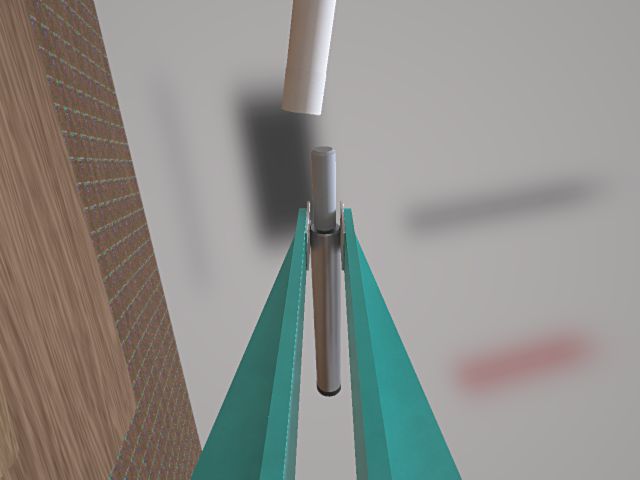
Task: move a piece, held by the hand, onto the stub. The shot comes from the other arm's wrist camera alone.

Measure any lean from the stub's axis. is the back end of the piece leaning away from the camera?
yes
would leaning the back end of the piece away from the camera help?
no
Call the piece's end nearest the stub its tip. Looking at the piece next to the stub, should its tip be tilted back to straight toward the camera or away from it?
Its tip should be tilted back away from the camera.
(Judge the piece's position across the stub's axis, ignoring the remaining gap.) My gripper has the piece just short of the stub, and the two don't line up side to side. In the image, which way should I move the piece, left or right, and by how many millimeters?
Right, 7.2 mm
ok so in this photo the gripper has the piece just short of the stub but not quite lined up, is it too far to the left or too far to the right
too far to the left
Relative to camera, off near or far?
Far
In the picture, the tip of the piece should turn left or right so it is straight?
right
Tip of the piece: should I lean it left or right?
Right.
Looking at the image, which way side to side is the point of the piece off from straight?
Left
